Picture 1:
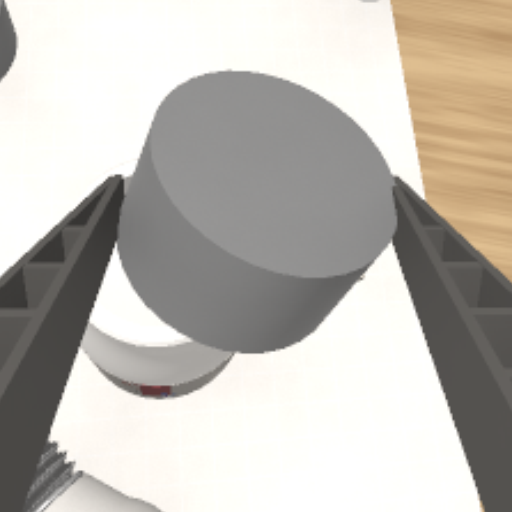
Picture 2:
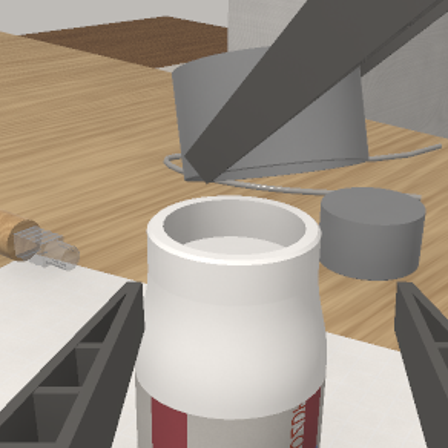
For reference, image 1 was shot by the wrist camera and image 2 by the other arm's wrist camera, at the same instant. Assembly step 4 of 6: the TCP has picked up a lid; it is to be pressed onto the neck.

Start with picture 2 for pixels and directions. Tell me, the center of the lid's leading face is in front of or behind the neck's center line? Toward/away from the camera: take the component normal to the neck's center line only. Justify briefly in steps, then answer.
Picture 2: lower end at (276, 171), neck at (234, 225)
Picture 1: lower end at (231, 246), neck at (160, 244)
Let g be the gap along the axis, d the offset away from picture 2's camera, and s the offset to the right in picture 2
s ≈ 11.8 mm
In picture 2 it looks 16.5 mm out along the axis: 0.92 g + 0.38 d - 0.01 s = 16.5
In picture 1 it looks 16.8 mm across the axis (right is positive): 0.91 d + 0.42 s = 16.8
Solving: g = 12.7 mm, d = 13.0 mm
Answer: behind

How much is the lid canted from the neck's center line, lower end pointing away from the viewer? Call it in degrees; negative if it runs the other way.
-22

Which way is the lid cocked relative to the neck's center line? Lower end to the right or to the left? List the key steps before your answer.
Lower end at (276, 171)
10 mm back along its center line: (273, 137)
If it were straight, that would be at (278, 138)
The difference has a component of 5.0 px to the left
At about 3.36 px/mm, that's 5.0 / 3.36 = 1.5 mm
Its tail end leans asin(1.5 / 10) = 9° that way, so its lower end points to the right
Answer: right

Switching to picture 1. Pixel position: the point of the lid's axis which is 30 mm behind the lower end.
(278, 167)

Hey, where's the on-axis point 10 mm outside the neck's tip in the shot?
(160, 233)

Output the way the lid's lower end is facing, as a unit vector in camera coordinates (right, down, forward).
[-0.37, 0.63, 0.68]

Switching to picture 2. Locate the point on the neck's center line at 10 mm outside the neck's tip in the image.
(235, 192)

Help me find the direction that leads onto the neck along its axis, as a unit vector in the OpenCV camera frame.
[-0.05, 0.90, 0.44]

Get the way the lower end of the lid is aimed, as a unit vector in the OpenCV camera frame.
[0.11, 0.99, 0.07]

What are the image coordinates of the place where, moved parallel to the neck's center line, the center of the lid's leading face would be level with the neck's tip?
(275, 210)

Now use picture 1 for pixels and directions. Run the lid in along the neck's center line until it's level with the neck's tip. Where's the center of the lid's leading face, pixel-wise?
(228, 260)
